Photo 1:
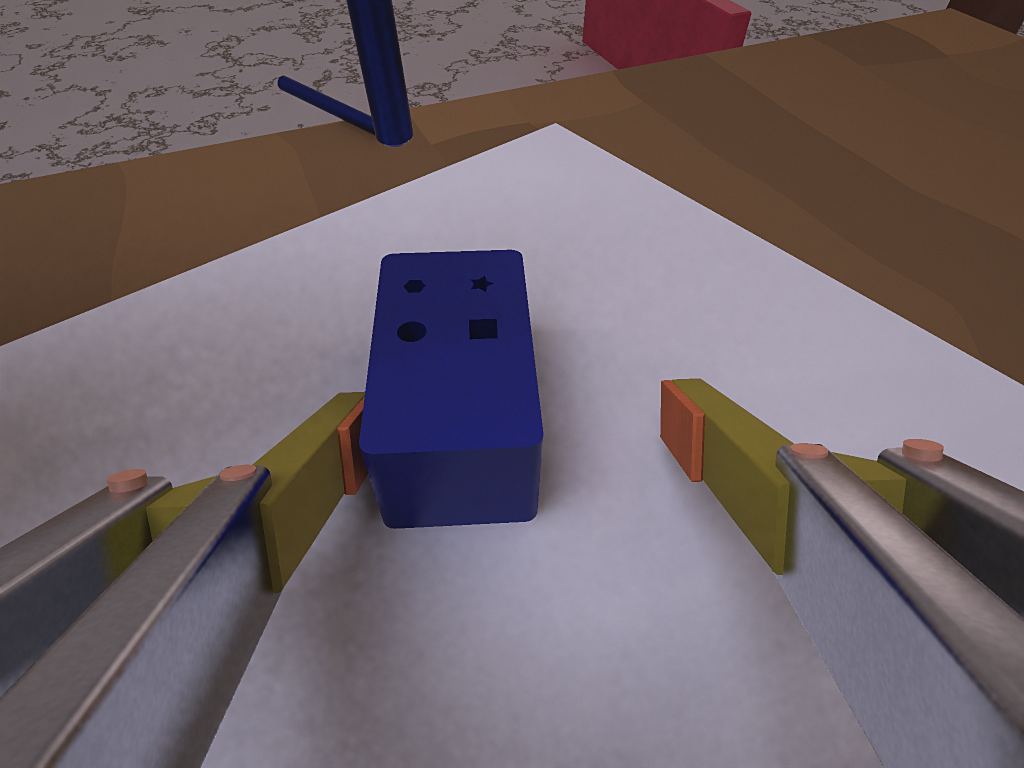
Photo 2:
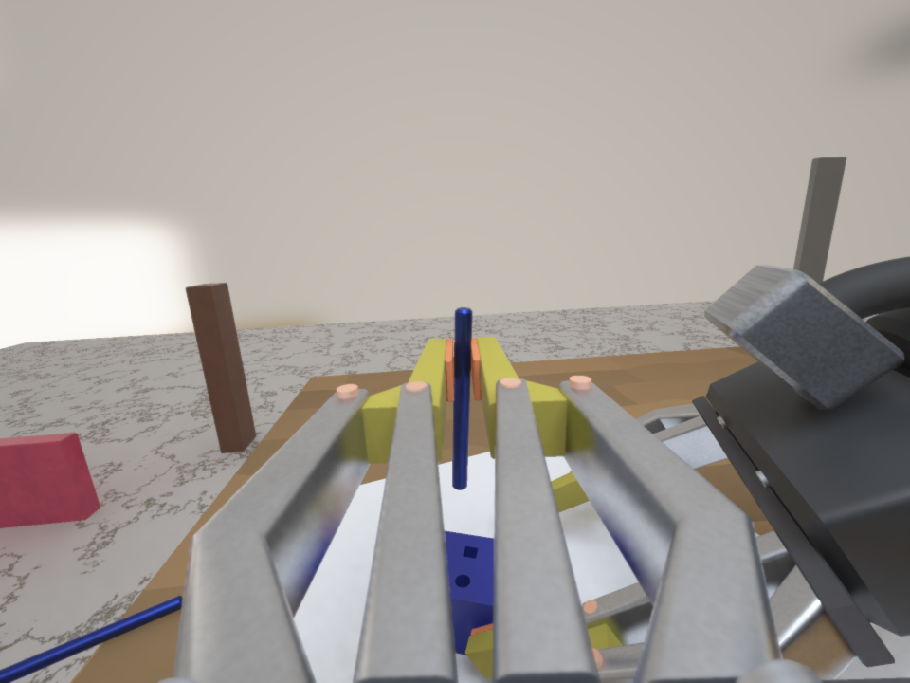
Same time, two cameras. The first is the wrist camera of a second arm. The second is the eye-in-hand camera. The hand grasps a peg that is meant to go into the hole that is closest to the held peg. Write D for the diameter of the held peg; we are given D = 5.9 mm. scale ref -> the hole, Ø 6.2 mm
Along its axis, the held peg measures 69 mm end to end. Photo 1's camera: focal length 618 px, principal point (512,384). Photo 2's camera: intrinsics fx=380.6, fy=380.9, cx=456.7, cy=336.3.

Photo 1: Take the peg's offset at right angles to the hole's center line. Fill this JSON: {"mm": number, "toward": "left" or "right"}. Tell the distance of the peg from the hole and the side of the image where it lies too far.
{"mm": 2.3, "toward": "right"}
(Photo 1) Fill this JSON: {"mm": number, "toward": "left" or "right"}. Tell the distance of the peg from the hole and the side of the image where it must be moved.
{"mm": 2.3, "toward": "left"}
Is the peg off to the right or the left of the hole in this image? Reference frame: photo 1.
The right
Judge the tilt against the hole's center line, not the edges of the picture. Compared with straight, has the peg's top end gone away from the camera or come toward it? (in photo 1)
Toward
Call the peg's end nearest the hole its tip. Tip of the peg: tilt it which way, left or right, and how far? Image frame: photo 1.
2° to the left
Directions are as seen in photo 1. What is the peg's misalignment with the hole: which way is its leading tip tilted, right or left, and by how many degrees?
Right, 2 degrees
